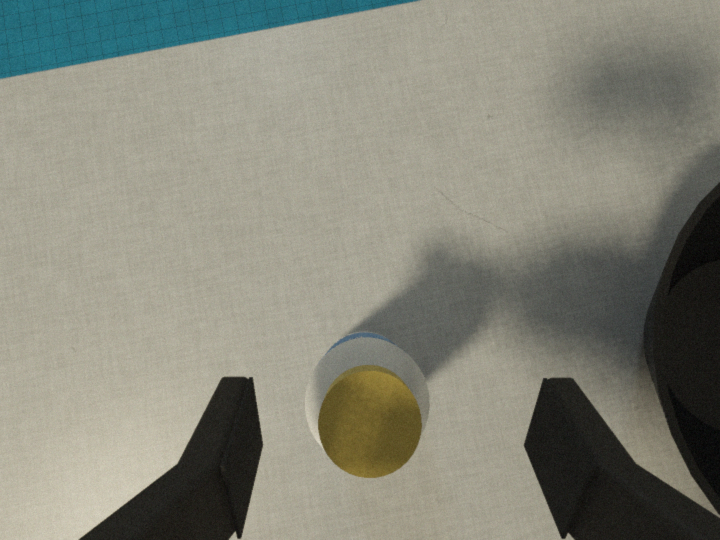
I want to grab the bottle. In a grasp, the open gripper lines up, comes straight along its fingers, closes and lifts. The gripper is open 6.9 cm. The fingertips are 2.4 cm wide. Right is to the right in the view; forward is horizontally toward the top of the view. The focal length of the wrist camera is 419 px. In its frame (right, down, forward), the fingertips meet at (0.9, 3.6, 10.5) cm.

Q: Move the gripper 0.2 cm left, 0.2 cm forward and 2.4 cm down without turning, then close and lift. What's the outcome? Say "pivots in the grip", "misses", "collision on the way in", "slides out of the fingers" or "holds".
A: holds

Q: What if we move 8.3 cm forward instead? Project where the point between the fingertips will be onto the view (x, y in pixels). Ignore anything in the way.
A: (393, 100)

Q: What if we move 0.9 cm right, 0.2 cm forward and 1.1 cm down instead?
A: (423, 396)

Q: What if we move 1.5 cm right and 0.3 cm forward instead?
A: (456, 399)

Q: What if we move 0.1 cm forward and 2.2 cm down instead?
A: (387, 391)
